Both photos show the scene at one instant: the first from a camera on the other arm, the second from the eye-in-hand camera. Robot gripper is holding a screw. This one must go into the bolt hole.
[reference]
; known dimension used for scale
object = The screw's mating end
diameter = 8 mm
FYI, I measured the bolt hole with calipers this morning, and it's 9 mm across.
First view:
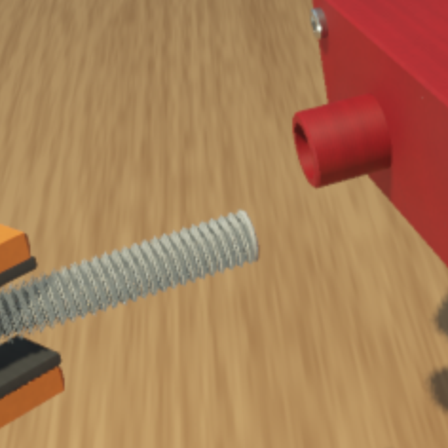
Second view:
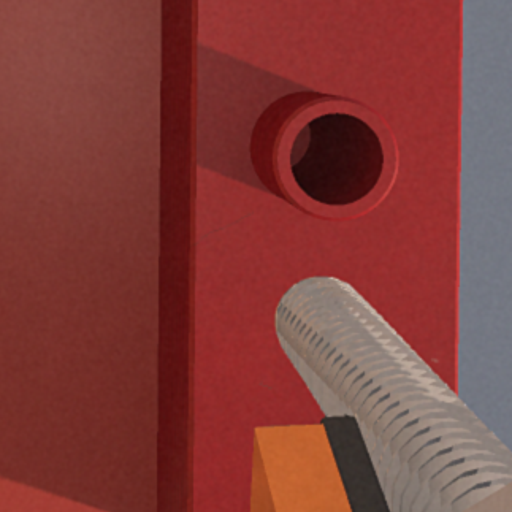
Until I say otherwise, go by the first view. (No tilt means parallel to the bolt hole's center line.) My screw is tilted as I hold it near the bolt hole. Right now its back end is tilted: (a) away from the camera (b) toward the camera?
b
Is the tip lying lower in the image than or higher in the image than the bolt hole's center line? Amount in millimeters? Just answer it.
lower, 9.9 mm
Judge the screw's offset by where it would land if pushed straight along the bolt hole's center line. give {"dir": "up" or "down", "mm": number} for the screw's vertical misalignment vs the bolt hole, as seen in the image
{"dir": "down", "mm": 9.9}
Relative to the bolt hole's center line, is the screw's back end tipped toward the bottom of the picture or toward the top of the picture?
down
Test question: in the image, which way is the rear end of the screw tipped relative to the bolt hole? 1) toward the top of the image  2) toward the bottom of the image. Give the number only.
2
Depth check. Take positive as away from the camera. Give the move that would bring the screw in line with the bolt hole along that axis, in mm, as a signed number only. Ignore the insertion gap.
+9.0
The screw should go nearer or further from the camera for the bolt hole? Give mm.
Further, 9.0 mm.
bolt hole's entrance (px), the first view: [304, 150]
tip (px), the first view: [250, 235]
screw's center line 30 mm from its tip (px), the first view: [39, 303]
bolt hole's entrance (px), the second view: [336, 159]
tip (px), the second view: [319, 319]
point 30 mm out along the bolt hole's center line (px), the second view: [452, 203]
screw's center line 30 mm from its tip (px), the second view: [451, 486]
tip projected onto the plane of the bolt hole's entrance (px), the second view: [286, 286]
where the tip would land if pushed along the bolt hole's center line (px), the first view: [333, 211]
